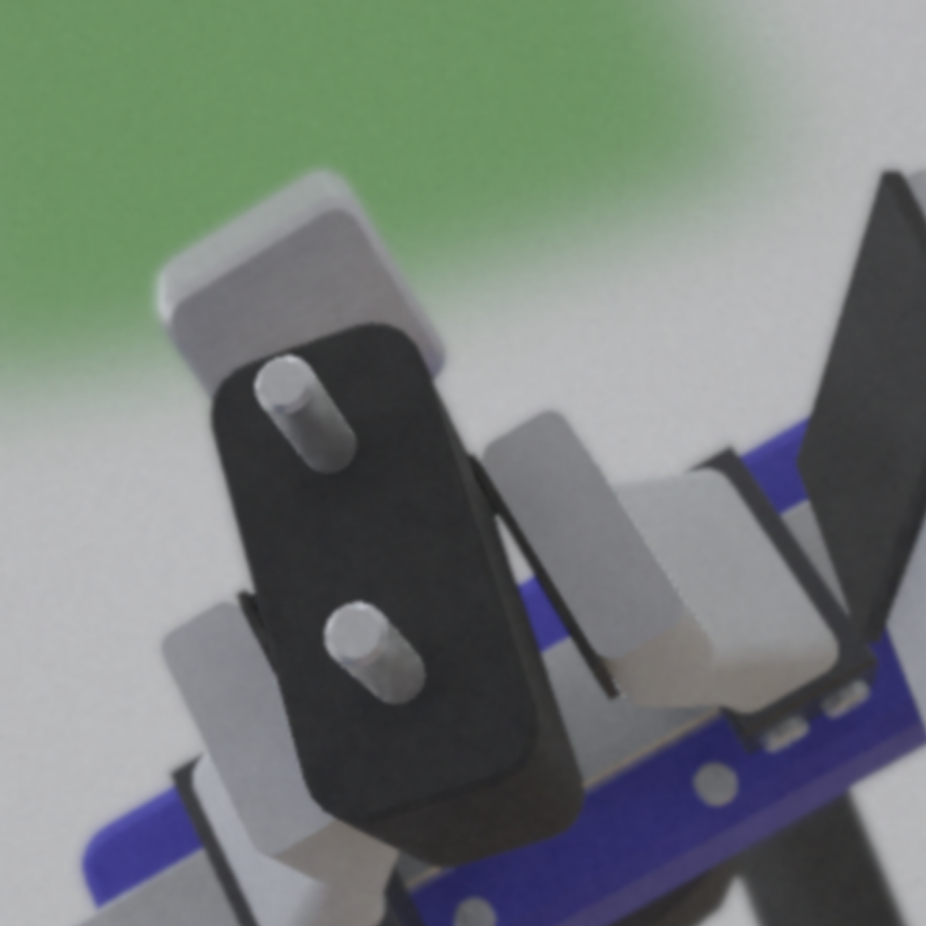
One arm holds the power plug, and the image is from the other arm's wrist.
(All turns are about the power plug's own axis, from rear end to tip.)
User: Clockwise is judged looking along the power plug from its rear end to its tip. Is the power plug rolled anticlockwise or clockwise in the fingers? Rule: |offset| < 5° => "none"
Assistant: anticlockwise
